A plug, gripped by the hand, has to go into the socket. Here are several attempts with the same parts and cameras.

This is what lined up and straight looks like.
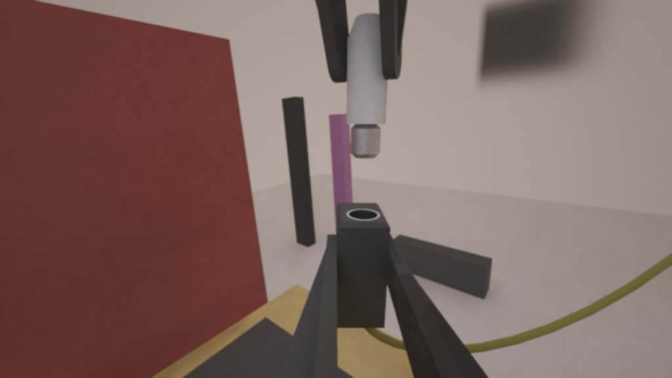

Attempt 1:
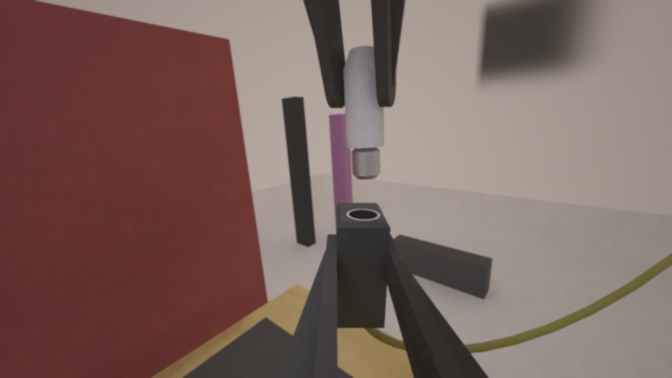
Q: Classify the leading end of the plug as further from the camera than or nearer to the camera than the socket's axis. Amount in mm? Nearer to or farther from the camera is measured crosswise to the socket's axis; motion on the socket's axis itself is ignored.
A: further, 3.0 mm
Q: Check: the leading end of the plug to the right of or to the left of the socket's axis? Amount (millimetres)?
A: right, 0.9 mm
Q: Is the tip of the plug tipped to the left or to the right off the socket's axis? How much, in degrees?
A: right, 3°
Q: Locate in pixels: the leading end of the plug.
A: (366, 177)

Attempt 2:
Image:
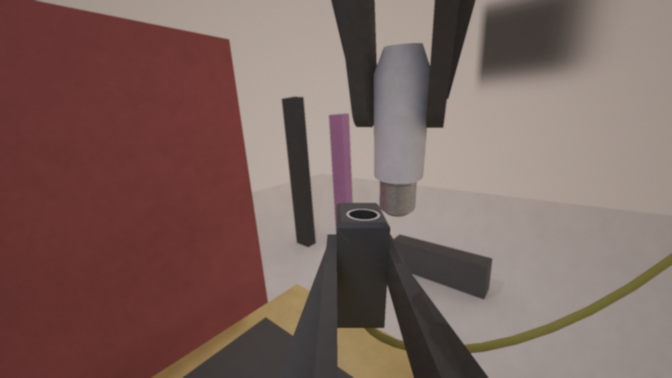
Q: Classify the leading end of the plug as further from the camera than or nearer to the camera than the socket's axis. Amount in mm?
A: nearer, 21.0 mm
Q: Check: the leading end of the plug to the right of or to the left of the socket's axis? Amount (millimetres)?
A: right, 13.4 mm
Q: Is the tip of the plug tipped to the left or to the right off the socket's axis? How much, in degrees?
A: right, 2°
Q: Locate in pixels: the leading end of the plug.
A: (396, 210)

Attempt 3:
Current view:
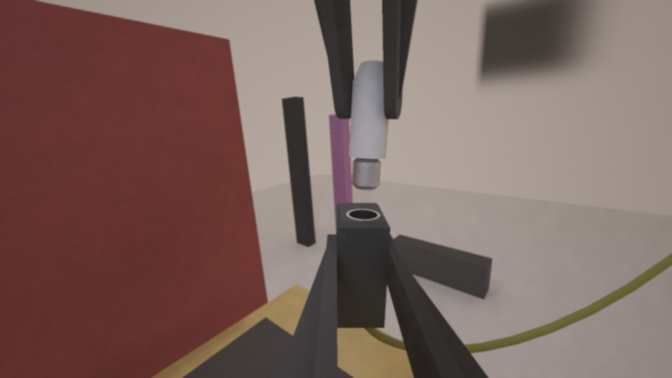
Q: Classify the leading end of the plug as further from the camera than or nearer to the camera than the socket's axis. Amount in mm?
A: further, 2.3 mm
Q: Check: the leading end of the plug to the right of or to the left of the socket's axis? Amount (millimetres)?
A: right, 0.6 mm
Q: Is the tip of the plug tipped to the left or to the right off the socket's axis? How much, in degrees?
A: left, 2°
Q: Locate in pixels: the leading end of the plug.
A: (365, 188)

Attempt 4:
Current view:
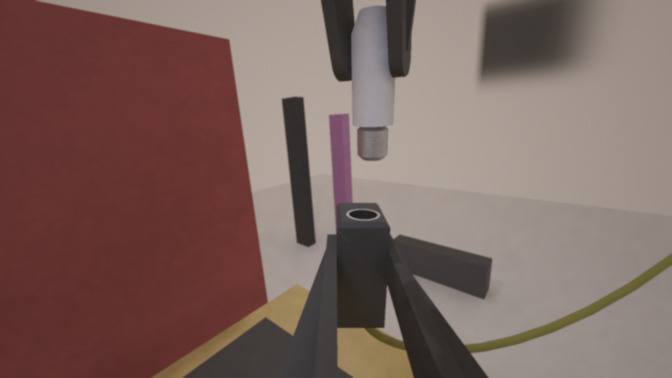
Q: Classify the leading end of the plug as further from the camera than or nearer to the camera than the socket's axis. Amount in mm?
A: nearer, 2.9 mm
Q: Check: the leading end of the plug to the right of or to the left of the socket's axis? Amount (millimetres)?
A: right, 3.1 mm
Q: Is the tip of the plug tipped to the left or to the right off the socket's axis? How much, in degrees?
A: right, 1°
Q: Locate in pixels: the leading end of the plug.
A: (372, 158)
